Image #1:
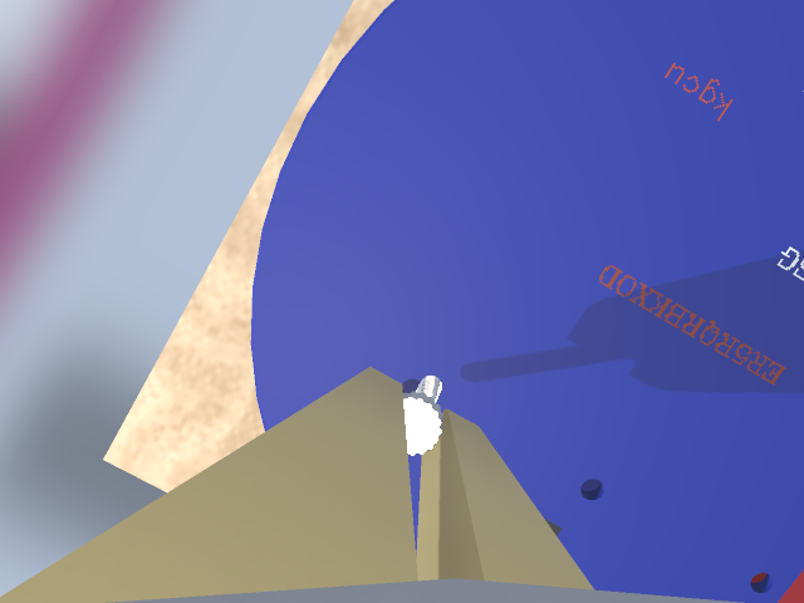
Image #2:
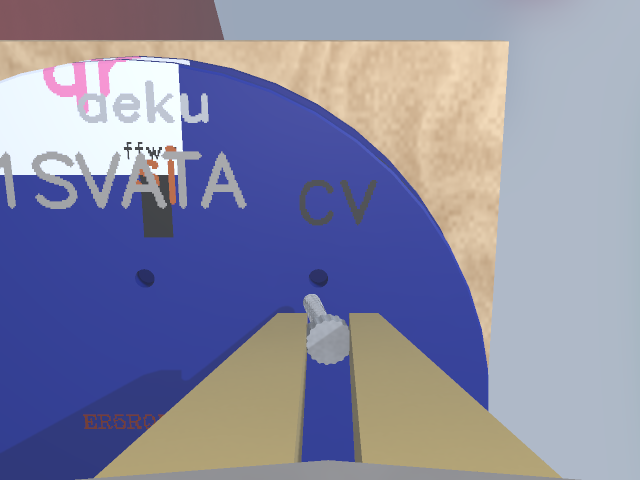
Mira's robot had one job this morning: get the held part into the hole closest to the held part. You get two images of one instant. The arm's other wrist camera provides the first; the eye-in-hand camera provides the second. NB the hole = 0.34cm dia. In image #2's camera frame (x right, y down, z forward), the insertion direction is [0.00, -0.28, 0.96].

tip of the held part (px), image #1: [431, 385]
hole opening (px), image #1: [412, 390]
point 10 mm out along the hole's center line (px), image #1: [412, 418]
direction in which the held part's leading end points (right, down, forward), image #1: [0.15, -0.20, 0.97]
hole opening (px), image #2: [318, 278]
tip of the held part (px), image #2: [311, 301]
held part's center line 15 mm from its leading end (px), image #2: [326, 335]
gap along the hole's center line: 3 mm
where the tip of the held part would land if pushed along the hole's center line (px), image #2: [311, 294]
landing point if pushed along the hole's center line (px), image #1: [430, 376]

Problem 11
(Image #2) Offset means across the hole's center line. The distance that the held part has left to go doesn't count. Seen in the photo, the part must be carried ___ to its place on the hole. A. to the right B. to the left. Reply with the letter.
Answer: A

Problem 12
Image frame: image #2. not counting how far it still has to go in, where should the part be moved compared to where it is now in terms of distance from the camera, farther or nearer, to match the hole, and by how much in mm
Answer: nearer, 3 mm

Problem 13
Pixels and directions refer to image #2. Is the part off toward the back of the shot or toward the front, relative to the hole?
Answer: Toward the back

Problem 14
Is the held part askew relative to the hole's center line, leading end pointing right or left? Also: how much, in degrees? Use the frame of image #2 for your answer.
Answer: left, 10 degrees

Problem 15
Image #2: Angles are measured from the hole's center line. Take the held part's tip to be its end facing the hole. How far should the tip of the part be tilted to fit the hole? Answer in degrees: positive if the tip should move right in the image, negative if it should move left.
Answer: +10°

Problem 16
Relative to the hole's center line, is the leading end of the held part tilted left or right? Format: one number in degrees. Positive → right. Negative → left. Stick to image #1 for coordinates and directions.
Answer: 8

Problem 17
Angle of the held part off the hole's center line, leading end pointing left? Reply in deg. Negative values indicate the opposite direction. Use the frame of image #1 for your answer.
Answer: -8
